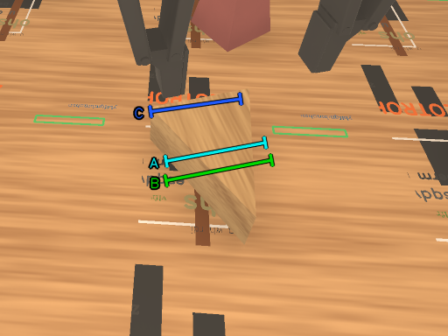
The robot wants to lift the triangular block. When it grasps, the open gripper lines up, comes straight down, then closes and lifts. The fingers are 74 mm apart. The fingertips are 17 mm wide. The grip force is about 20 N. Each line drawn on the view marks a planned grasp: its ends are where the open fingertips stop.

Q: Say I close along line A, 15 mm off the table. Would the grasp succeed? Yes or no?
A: Yes
